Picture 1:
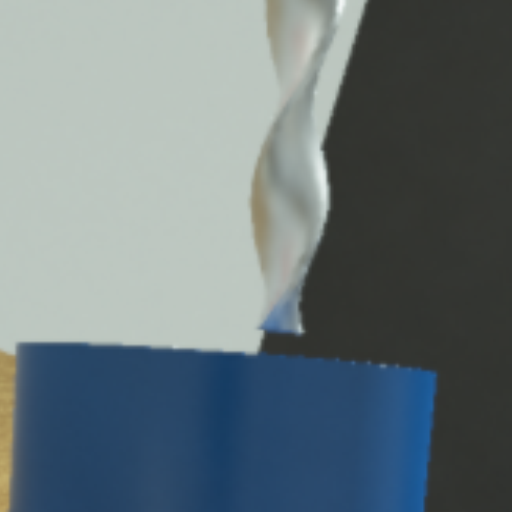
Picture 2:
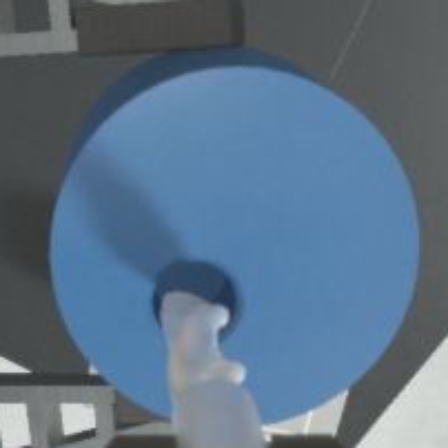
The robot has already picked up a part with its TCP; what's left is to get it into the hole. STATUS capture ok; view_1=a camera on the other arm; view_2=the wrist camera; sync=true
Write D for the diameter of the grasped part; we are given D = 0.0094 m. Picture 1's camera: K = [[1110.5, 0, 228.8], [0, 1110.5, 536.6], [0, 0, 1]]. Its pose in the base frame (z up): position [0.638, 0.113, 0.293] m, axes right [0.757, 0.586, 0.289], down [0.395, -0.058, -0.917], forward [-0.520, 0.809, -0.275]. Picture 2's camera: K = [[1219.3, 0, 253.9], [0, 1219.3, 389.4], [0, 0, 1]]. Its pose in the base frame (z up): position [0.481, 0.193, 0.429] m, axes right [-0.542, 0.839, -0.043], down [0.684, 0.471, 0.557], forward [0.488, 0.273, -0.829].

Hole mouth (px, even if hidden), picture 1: (278, 361)
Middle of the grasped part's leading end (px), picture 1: (279, 330)
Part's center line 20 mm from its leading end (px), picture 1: (292, 161)
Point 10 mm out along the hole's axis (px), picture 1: (284, 278)
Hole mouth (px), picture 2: (194, 304)
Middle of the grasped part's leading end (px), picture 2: (193, 310)
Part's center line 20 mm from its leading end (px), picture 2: (202, 356)
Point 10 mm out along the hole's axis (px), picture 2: (199, 324)
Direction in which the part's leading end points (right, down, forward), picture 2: [-0.10, -0.35, 0.93]
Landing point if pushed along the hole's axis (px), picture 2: (191, 303)
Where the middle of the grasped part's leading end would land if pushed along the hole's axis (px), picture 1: (277, 361)

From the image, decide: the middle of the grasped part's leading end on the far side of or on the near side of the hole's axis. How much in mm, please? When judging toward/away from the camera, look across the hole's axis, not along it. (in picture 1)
0.4 mm to the near side

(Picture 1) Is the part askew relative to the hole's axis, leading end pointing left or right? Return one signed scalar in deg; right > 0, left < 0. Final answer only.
0.1

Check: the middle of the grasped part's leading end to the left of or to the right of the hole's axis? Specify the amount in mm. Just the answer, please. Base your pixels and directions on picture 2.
0.4 mm left

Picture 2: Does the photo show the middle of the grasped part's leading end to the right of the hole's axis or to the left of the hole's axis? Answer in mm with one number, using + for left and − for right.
0.4
